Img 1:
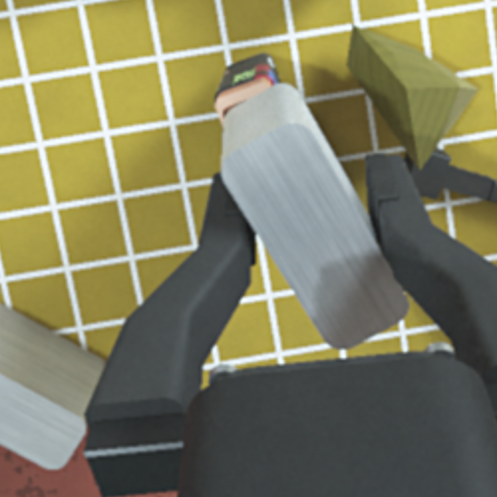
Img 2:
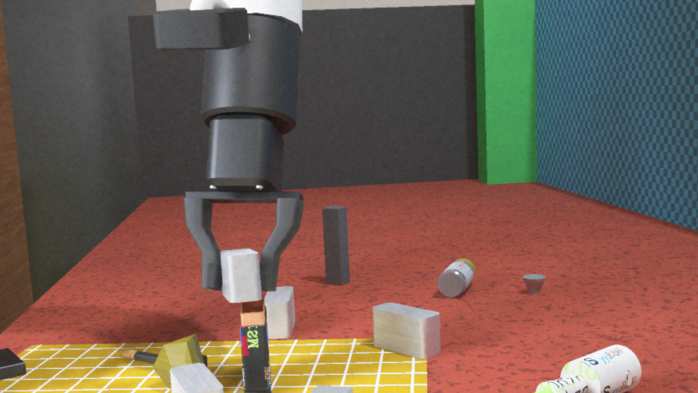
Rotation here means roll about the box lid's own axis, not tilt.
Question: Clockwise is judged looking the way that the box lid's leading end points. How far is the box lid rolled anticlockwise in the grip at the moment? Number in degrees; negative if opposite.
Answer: 23.3
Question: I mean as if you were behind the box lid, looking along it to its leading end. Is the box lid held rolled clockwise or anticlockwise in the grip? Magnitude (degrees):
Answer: 23.3° anticlockwise
